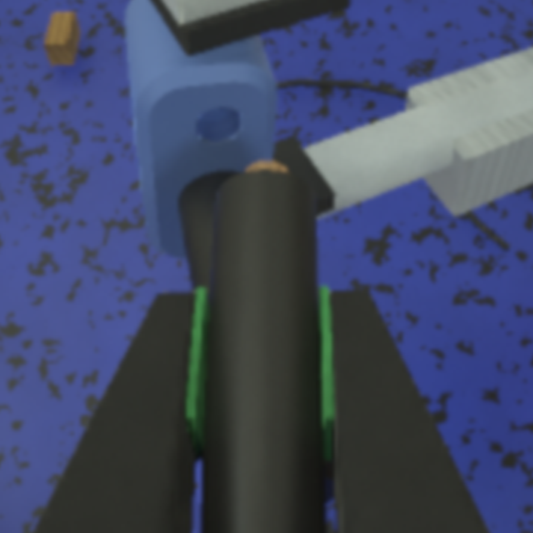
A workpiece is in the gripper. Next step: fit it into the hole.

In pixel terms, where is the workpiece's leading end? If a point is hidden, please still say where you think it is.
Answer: [266, 175]

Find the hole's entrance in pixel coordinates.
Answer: [219, 125]

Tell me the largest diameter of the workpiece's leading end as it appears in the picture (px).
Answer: 47

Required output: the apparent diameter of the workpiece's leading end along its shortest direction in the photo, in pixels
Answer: 30

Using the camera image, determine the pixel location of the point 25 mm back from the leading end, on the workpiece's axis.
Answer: [264, 317]

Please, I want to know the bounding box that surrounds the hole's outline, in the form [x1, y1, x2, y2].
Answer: [196, 108, 242, 142]

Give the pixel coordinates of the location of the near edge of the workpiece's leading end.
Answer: [263, 160]

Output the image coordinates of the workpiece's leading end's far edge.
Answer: [270, 190]

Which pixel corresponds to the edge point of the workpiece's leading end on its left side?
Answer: [243, 177]

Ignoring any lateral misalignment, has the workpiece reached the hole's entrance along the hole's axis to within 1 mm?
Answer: No

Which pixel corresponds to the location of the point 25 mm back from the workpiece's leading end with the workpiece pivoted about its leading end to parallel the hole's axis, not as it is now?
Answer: [304, 309]

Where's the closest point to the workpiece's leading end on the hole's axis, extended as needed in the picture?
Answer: [231, 177]

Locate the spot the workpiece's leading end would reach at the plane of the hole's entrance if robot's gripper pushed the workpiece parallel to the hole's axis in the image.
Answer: [252, 124]

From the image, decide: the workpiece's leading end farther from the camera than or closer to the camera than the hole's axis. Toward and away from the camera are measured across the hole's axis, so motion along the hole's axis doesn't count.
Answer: Farther

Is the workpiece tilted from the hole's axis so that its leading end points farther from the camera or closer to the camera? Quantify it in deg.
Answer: 1.0° closer

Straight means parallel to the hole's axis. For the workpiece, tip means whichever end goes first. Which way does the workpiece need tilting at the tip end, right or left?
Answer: Left

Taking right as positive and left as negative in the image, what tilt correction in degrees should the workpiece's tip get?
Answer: -12.9°
